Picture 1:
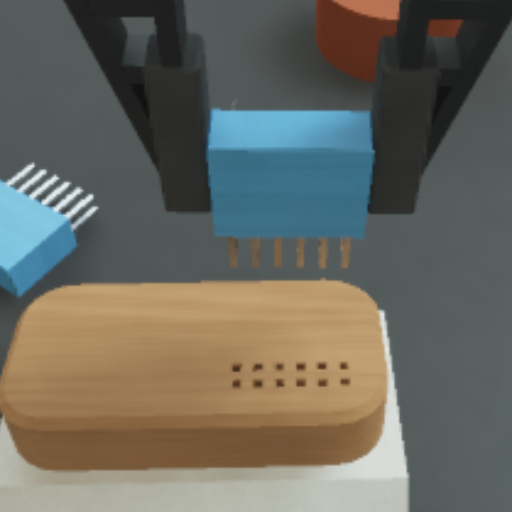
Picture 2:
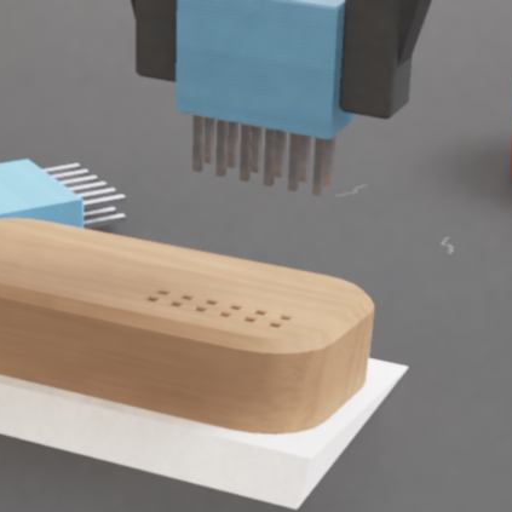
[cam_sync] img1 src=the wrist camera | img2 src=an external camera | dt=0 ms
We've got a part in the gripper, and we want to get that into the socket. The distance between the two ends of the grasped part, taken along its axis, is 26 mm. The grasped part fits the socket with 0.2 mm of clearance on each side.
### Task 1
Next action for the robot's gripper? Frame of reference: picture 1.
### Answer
Tilt the part's tail end 9° farther from the camera, pivoting on its leading end. Shift the part 1.15 cm closer to the camera. Then push it straight in.
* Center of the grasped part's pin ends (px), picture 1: x=289, y=256
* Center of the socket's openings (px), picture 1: x=290, y=374
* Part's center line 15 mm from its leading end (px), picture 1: x=290, y=188
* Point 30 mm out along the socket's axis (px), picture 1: x=287, y=228
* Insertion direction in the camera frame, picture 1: [0.01, 0.71, 0.70]
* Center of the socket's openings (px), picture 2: x=217, y=308
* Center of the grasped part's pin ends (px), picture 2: x=262, y=177
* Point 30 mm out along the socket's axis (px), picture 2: x=234, y=80
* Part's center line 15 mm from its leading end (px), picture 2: x=266, y=70
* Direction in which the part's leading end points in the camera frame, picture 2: [-0.01, 0.90, 0.44]
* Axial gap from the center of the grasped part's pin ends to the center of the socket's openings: 1.53 cm
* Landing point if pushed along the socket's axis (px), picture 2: x=253, y=286
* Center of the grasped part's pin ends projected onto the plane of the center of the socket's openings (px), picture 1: x=290, y=324
